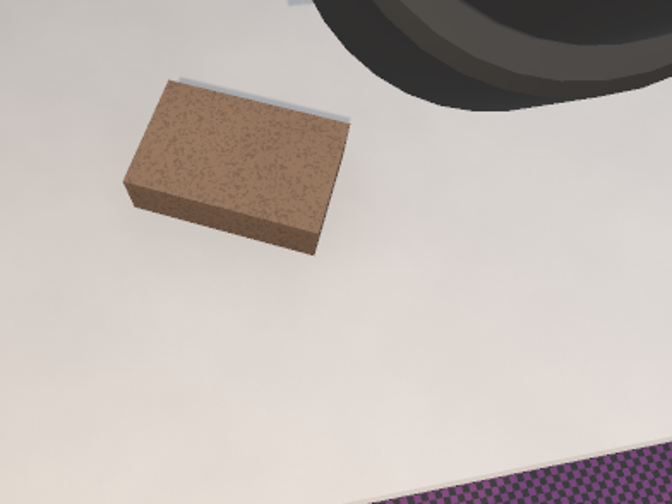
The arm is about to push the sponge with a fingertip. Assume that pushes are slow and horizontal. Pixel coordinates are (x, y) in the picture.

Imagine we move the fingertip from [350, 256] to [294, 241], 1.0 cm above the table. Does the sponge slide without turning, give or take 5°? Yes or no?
No
